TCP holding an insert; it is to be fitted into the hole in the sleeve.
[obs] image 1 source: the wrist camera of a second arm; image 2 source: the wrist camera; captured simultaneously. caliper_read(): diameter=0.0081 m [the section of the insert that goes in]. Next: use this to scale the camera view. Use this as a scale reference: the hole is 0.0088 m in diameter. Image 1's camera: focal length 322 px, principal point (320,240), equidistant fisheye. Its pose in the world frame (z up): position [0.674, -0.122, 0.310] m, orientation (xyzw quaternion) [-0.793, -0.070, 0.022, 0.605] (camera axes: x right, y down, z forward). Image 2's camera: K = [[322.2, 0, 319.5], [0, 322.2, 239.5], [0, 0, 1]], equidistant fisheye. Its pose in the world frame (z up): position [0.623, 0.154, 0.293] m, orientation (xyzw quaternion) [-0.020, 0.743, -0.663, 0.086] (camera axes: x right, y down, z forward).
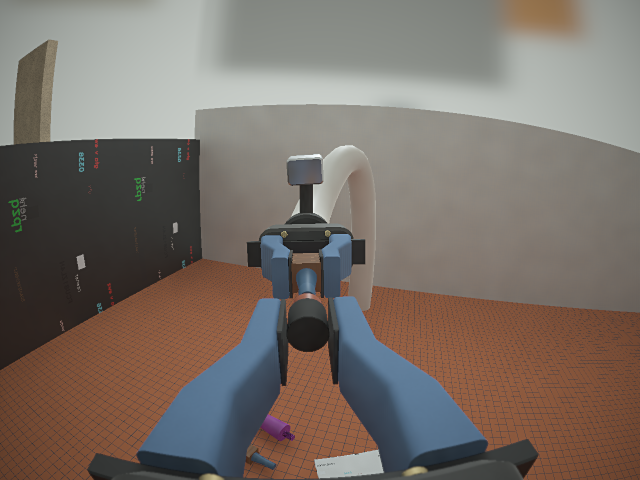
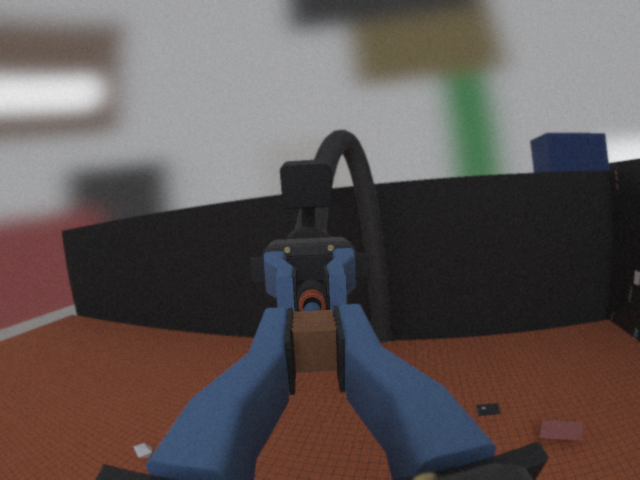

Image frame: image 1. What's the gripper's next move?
It's lined up and straight, so push it straight in.
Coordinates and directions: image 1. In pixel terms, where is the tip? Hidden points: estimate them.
(307,299)
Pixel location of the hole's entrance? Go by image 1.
(307,306)
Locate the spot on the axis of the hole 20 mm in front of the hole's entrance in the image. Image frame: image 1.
(306,288)
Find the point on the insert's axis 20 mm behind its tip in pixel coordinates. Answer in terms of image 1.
(306,282)
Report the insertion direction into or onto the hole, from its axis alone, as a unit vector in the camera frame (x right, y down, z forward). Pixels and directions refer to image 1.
[0.05, 0.26, -0.96]
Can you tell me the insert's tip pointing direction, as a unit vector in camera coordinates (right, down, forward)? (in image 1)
[0.05, 0.26, -0.96]
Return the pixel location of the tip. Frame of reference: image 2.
(312,310)
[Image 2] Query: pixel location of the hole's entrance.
(312,306)
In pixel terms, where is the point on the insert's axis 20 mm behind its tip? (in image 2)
(313,325)
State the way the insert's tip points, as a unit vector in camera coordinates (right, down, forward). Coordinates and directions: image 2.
[-0.05, -0.11, 0.99]
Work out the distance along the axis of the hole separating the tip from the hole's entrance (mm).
7.0
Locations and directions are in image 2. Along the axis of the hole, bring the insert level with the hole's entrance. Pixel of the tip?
(311,305)
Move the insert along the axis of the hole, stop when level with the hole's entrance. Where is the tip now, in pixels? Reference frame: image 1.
(307,305)
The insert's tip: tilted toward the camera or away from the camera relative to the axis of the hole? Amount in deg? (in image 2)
0 degrees
